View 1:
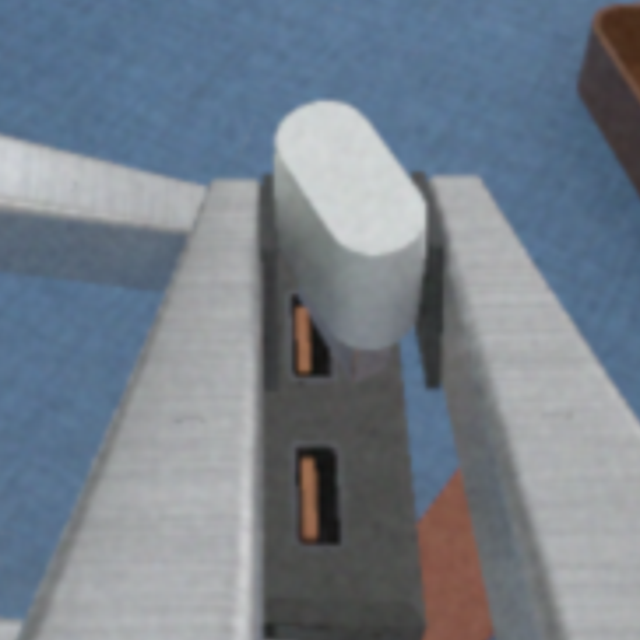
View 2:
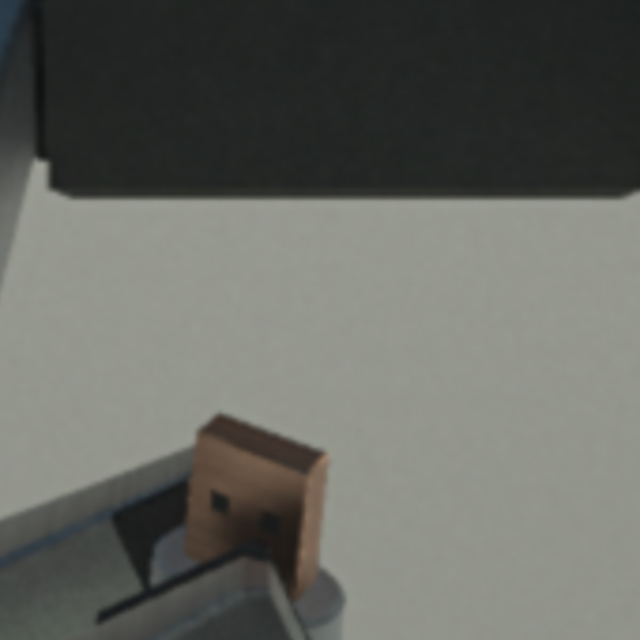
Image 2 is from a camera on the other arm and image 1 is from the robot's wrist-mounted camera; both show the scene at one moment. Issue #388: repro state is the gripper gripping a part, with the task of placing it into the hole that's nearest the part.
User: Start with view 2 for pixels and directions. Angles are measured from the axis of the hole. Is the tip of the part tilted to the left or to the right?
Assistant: The tip is tilted to the right.
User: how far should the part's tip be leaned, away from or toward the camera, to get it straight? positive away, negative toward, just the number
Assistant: -6°
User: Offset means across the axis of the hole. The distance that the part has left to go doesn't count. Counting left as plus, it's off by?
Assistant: -4.0 mm
